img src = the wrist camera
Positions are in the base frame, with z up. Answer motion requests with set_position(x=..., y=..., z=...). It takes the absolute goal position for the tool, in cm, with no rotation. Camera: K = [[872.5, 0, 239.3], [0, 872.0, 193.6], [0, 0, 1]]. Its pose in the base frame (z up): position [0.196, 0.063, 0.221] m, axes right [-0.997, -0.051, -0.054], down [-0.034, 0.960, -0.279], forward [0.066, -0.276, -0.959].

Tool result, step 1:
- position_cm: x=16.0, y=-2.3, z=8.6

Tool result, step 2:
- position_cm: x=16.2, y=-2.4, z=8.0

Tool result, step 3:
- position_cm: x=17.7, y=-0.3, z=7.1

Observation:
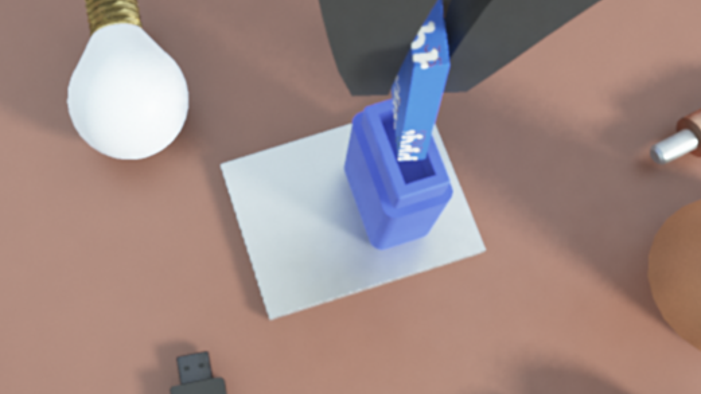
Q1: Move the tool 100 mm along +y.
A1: set_position(x=17.7, y=9.7, z=7.1)

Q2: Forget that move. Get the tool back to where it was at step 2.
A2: set_position(x=16.2, y=-2.4, z=8.0)
